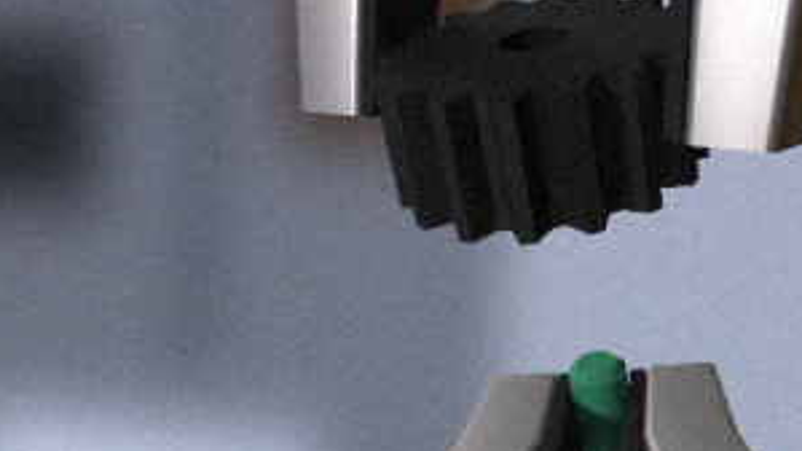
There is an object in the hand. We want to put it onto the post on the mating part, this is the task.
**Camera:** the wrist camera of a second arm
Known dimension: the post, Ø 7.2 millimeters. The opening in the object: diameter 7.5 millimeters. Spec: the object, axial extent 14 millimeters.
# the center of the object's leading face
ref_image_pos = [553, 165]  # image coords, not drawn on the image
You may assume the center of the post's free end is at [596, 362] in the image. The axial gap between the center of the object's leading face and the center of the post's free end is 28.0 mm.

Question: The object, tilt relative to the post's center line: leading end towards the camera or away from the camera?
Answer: away

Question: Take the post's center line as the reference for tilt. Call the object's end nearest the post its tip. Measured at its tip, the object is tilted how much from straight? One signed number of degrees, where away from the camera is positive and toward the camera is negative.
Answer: +2°

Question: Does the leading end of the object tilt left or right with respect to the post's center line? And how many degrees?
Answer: right, 2°

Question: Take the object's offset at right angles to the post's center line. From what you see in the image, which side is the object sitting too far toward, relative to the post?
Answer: The left

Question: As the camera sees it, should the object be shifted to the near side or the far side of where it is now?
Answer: the far side

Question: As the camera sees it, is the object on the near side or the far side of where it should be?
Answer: the near side
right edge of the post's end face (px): [616, 359]
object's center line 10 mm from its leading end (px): [539, 78]
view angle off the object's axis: 65°
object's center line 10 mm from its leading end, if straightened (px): [542, 77]
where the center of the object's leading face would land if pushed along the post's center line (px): [583, 382]
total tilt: 3°
